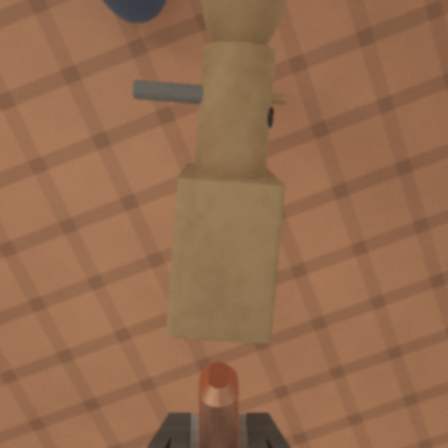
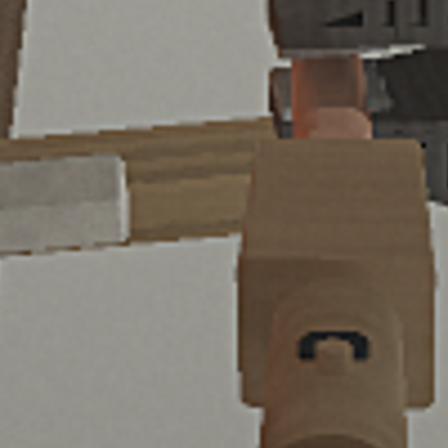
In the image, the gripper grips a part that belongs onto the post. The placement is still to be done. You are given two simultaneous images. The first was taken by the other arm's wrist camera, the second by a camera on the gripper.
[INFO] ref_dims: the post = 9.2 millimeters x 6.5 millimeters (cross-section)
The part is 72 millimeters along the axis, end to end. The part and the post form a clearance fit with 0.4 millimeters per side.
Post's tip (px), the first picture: (218, 374)
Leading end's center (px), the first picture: (218, 309)
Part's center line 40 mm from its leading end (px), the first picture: (238, 56)
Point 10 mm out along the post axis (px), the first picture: (218, 317)
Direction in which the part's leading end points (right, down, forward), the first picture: [-0.08, 1.00, 0.06]
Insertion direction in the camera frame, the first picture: [0.00, 0.99, 0.12]
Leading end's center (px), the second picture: (339, 201)
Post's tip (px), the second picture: (332, 140)
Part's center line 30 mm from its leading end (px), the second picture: (334, 397)
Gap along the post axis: 11.6 mm
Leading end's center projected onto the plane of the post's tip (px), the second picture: (334, 140)
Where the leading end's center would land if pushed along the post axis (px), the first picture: (218, 375)

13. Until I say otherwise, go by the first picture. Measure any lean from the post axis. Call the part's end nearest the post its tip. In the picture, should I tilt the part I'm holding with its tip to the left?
No

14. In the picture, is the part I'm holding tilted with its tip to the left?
Yes

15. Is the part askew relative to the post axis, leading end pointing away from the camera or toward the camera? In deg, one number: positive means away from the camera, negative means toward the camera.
-3

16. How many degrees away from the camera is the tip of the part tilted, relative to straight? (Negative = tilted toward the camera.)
-3°

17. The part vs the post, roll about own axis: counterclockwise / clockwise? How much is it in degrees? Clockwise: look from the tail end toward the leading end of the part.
0 deg

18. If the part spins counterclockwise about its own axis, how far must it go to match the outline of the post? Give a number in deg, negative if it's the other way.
0

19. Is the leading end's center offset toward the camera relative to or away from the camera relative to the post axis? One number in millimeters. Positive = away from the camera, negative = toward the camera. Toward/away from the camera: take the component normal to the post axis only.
-0.2
